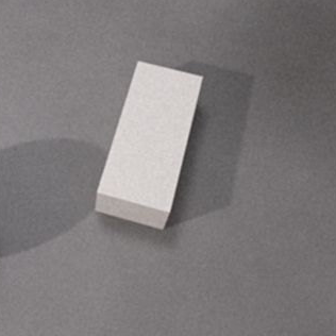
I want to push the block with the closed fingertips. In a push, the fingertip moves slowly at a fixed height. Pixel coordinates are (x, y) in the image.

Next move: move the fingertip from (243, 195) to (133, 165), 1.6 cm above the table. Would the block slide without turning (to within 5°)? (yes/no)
no
